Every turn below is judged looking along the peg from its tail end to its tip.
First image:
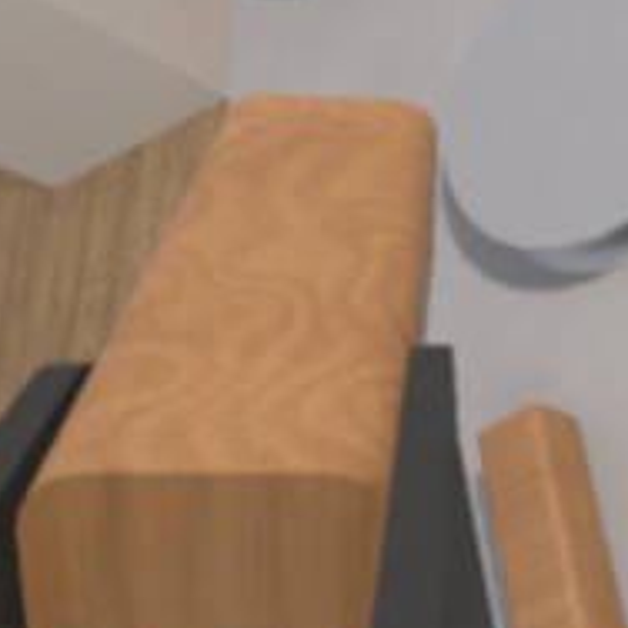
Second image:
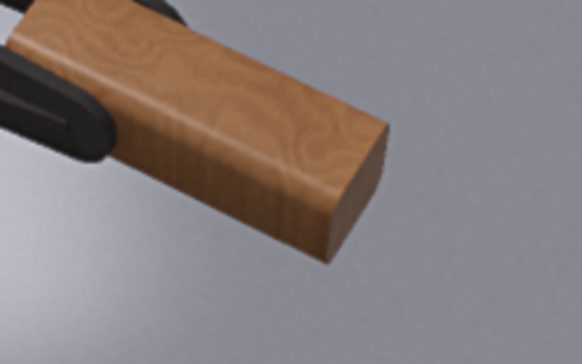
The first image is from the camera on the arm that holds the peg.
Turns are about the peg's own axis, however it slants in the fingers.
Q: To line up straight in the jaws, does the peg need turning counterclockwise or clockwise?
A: counterclockwise
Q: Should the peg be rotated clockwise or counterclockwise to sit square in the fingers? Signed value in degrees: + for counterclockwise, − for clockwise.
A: 5
